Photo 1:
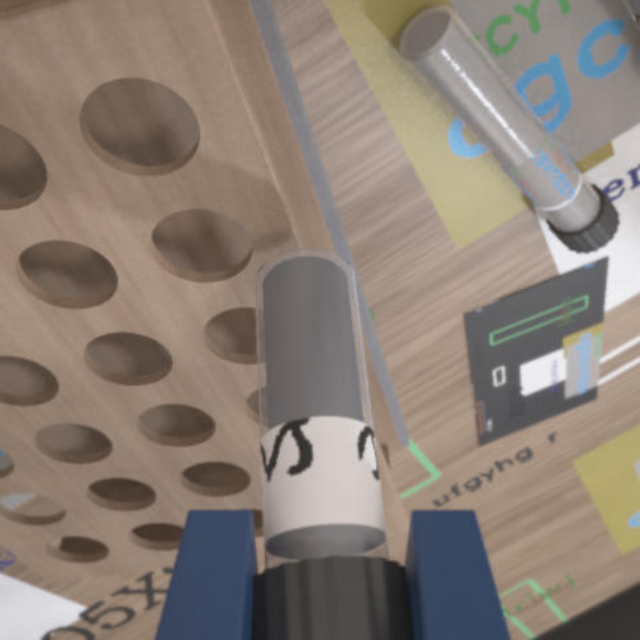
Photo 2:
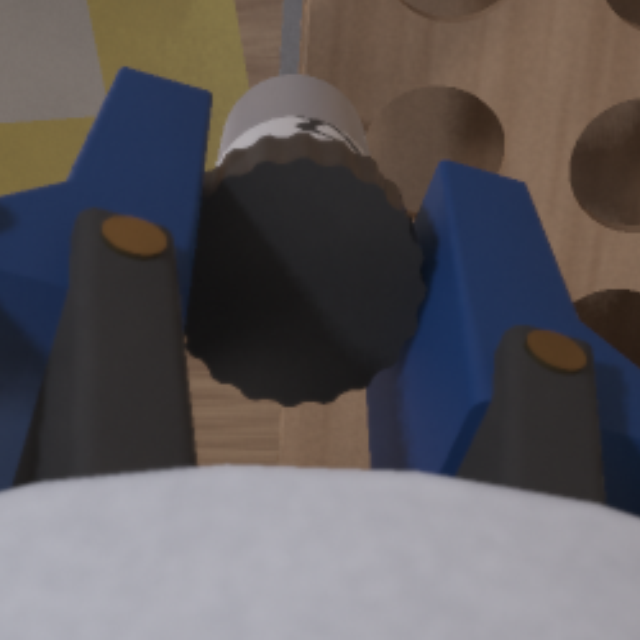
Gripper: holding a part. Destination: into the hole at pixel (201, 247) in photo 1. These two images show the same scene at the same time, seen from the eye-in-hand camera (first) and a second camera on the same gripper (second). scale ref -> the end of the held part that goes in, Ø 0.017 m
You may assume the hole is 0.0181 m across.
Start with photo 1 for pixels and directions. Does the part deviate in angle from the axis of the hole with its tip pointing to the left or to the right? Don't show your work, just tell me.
Left
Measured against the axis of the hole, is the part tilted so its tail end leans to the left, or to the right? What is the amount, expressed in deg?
Right, 3 degrees
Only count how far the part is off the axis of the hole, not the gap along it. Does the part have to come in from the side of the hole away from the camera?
No
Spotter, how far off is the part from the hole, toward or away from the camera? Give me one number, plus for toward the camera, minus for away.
+2.8 mm
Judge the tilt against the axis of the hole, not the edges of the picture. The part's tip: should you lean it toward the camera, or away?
away
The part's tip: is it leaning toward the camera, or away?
toward
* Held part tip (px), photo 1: (304, 275)
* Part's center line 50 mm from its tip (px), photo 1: (328, 578)
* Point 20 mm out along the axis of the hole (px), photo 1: (193, 334)
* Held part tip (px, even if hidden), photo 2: (293, 144)
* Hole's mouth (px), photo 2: (434, 155)
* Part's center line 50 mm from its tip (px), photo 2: (295, 250)
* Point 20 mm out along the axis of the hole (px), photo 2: (448, 216)
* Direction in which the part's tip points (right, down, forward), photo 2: [-0.01, -0.27, 0.96]
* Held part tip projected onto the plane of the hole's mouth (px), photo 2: (293, 120)
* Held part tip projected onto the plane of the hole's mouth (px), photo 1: (303, 240)
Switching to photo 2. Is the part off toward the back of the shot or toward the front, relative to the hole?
Toward the front
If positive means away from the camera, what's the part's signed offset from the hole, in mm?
-6.6 mm
